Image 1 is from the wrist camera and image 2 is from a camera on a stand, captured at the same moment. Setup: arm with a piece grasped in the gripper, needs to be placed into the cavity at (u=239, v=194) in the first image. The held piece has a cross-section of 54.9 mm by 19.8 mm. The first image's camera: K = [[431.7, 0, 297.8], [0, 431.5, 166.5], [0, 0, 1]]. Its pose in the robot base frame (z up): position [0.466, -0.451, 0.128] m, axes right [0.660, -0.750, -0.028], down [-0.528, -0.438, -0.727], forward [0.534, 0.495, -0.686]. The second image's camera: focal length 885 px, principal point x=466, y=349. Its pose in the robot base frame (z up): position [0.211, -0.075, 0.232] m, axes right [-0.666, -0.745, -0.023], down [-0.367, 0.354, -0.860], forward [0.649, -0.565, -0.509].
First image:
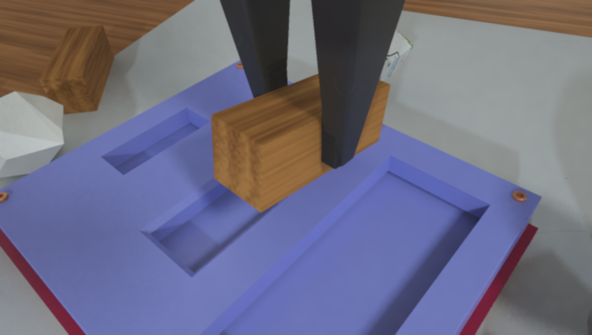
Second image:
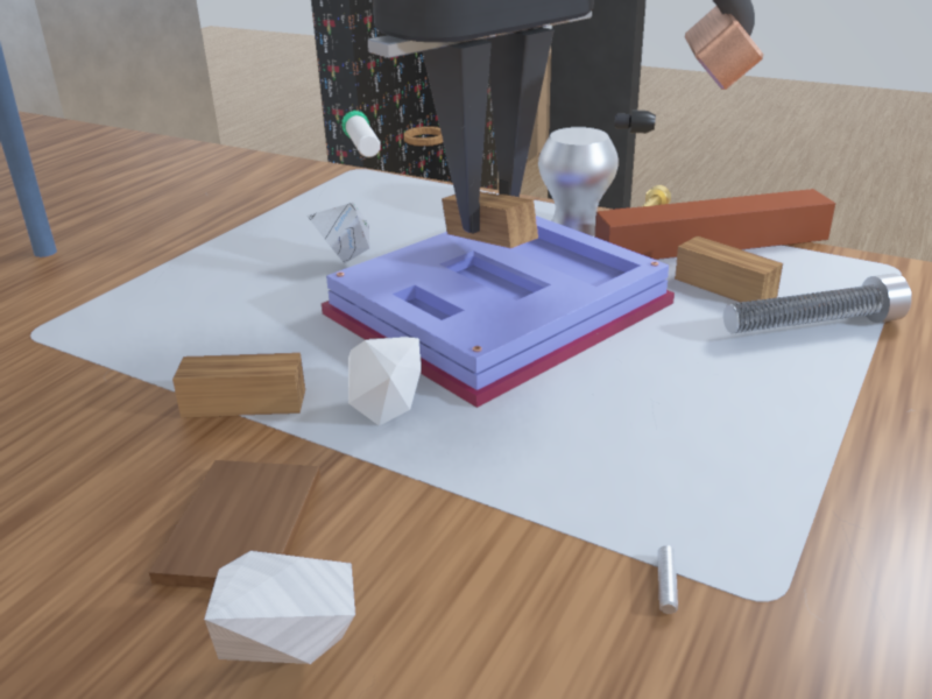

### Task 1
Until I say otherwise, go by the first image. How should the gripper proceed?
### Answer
Tilt the piece's top 7° left and 7° toward the camera, pivoting on its lower end. Turn it 2° counterclockwise, as seen from its top. Move the piece 21.7 mm left and 0.8 mm toward the camera. Then slide it straight in.
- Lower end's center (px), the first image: x=303, y=158
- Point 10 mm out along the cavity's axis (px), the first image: x=235, y=173
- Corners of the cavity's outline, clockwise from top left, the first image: x=148, y=229, x=275, y=139, x=319, y=164, x=192, y=269
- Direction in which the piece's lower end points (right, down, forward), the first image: [-0.07, 0.81, 0.58]
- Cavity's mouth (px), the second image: x=493, y=274
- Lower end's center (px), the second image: x=491, y=236
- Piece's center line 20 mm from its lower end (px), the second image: x=486, y=200
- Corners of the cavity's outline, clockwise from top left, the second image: x=443, y=264, x=473, y=252, x=546, y=284, x=516, y=298
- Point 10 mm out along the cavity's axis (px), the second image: x=493, y=257
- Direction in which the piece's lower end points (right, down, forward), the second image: [0.14, 0.90, 0.40]
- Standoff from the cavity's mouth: 12.8 mm
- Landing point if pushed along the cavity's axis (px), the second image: x=491, y=257
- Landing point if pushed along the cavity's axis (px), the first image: x=304, y=186
